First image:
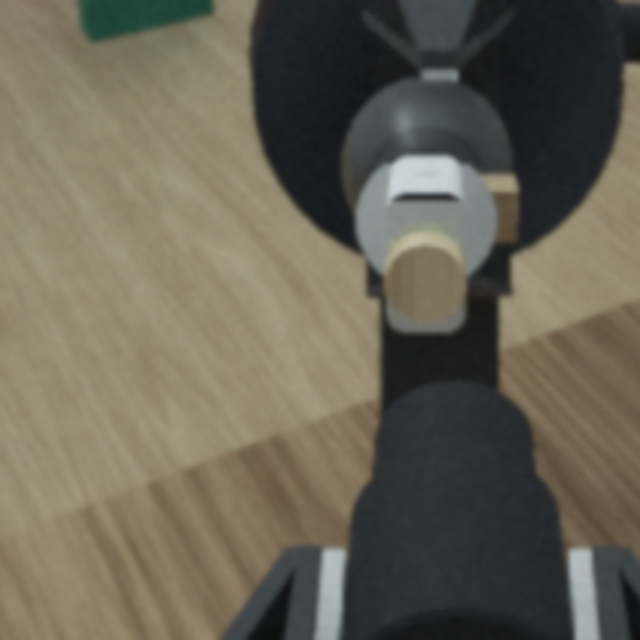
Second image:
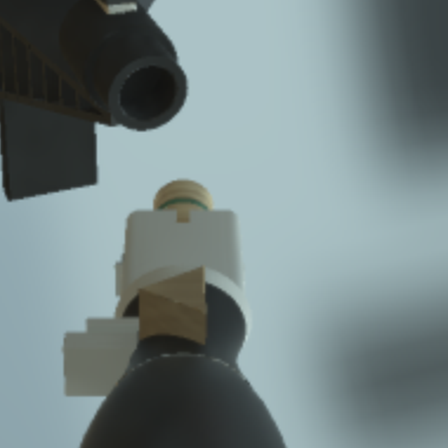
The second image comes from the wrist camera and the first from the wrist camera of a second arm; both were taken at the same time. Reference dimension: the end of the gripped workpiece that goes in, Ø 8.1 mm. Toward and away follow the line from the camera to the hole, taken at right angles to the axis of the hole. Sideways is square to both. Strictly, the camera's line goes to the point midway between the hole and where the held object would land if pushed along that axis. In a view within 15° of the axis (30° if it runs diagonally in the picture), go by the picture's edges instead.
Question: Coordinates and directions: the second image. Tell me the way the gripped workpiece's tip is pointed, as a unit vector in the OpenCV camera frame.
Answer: [-0.02, -0.40, 0.91]
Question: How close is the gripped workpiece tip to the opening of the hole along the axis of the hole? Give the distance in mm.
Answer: 27.1 mm
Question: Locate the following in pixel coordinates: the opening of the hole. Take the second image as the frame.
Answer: (148,93)
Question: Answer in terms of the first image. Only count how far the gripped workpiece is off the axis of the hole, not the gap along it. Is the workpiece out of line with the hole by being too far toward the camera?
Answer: No
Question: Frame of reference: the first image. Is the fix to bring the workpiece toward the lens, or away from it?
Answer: Toward the lens, 4.3 mm.
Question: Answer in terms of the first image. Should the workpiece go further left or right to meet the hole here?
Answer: right
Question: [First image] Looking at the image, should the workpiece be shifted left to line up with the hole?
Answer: No
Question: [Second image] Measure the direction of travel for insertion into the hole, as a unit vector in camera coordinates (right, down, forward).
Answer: [-0.36, -0.38, 0.85]
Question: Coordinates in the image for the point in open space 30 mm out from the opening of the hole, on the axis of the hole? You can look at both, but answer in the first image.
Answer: (450,228)
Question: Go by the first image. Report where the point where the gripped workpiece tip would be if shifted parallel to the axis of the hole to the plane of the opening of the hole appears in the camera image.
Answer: (423,486)
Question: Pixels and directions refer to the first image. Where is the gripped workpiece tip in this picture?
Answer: (425,283)
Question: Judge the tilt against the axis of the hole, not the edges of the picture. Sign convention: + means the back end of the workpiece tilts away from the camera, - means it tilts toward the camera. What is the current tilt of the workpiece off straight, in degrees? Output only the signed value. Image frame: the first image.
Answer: +20
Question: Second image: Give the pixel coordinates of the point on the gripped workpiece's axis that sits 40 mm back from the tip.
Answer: (182,417)
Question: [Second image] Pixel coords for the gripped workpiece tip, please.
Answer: (183,203)
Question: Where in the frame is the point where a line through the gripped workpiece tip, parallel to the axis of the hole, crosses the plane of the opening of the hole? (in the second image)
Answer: (122,112)
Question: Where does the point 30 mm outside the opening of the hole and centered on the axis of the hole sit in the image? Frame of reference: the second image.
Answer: (221,193)
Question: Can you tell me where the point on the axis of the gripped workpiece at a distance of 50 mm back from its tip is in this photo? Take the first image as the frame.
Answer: (427,171)
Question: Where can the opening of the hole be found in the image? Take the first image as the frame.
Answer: (454,445)
